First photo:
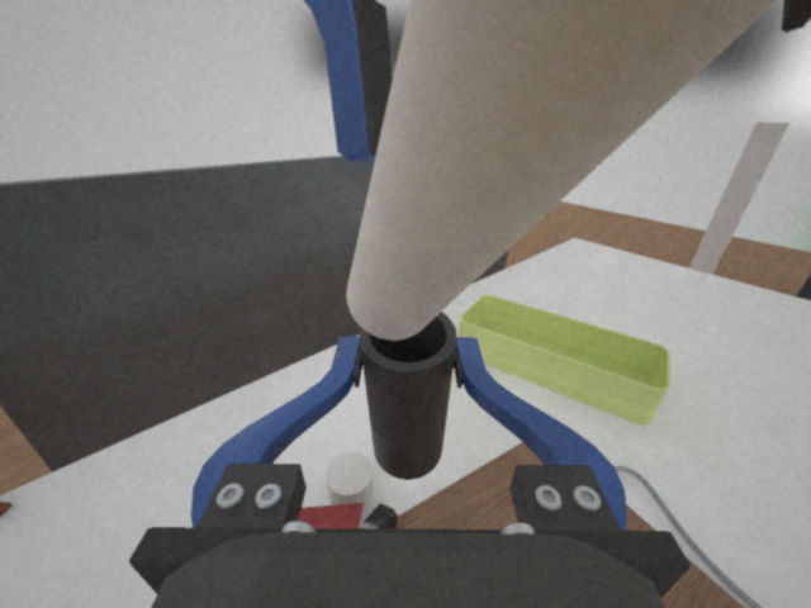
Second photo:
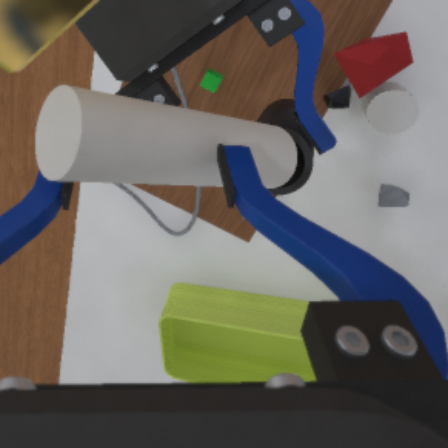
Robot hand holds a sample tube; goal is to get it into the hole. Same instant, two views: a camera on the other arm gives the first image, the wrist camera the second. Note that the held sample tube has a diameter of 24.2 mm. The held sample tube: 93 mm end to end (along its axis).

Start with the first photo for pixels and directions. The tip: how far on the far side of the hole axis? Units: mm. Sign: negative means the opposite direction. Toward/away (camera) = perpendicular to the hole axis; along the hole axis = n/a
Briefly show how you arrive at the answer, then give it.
The first photo: tip at [391, 297], hole at [408, 333]
The second photo: tip at [270, 156], hole at [274, 160]
Let g be the gap along the axis, d the offset away from the first photo's camera, and s the offset to the right in the first photo
s ≈ -4.9 mm
In the first photo it looks 9.7 mm out along the axis: 0.71 g + 0.7 d + 0.02 s = 9.7
In the second photo it looks -1.8 mm across the axis (right is positive): 0.8 d - 0.6 s = -1.8
Solving: g = 19.6 mm, d = -5.9 mm
So: -5.9

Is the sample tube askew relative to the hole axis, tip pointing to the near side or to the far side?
Far side

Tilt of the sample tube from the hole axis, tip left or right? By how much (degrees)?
Left, 13 degrees
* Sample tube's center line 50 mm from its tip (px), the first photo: [460, 176]
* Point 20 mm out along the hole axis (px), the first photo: [408, 283]
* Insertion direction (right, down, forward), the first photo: [0.00, 0.77, 0.64]
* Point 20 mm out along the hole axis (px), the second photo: [268, 175]
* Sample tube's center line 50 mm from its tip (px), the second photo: [178, 146]
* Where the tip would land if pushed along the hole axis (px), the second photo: [275, 143]
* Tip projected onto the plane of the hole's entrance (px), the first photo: [393, 347]
